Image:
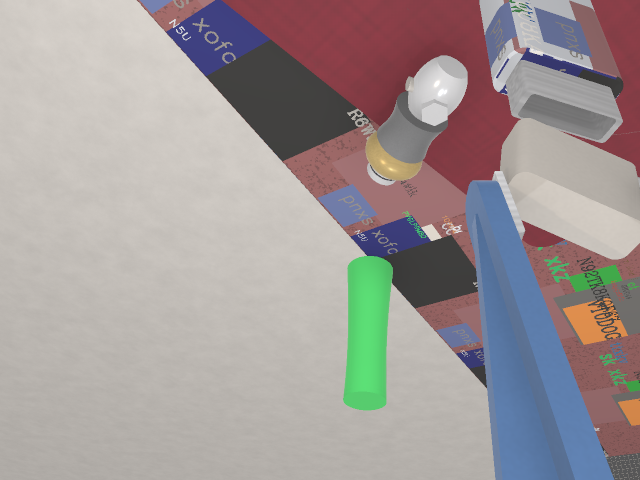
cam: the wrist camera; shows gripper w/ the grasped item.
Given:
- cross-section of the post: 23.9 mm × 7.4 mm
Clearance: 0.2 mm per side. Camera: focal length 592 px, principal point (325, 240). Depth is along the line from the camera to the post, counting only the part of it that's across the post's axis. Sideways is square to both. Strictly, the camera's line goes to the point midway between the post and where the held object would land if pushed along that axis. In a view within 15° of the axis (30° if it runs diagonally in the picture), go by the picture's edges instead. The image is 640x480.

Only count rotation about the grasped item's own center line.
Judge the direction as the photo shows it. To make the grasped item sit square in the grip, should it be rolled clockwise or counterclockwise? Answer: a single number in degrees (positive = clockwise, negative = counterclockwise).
-17.9

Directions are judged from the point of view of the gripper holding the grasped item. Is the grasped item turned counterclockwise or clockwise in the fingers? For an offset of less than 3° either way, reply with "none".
Clockwise
